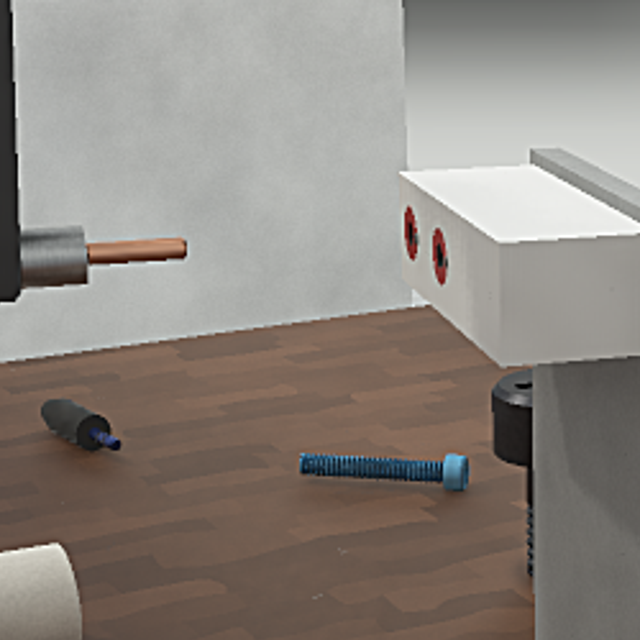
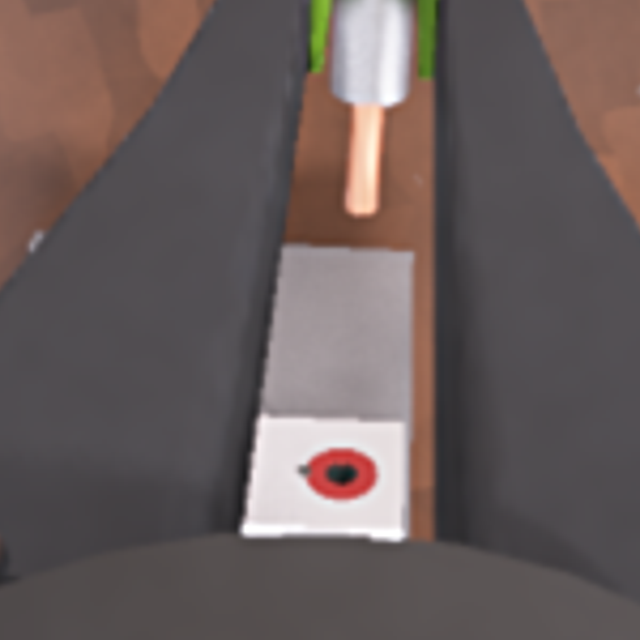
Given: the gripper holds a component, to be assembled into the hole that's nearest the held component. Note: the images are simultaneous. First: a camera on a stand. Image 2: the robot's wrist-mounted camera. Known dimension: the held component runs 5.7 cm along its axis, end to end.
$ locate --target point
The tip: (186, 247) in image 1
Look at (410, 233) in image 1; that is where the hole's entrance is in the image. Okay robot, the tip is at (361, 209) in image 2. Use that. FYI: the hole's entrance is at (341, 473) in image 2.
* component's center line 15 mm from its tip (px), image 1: (101, 253)
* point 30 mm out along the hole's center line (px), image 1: (251, 243)
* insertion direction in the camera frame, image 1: [0.94, -0.12, 0.31]
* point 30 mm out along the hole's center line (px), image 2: (354, 288)
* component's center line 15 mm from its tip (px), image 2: (368, 105)
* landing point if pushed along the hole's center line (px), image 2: (343, 473)
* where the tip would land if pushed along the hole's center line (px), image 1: (410, 233)
